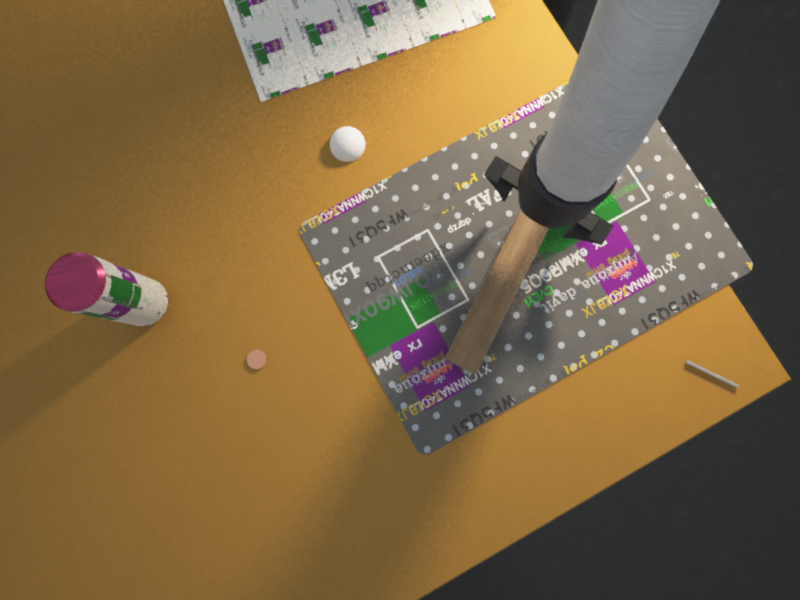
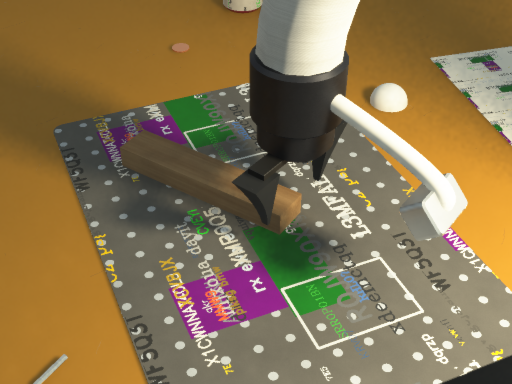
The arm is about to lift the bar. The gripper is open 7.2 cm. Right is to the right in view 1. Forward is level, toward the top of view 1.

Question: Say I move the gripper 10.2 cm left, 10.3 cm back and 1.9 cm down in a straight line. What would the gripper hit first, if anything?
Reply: The bar
